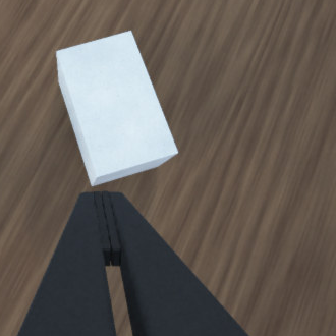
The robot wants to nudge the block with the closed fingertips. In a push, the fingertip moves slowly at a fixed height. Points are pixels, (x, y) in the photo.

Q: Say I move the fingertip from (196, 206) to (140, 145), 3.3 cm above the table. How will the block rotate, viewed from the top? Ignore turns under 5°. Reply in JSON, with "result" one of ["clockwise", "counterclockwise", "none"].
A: {"result": "none"}
